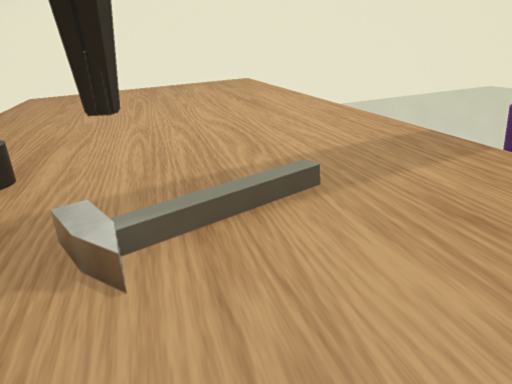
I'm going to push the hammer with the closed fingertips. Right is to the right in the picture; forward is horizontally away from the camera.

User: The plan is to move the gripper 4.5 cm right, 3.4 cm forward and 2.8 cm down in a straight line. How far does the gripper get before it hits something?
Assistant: All the way
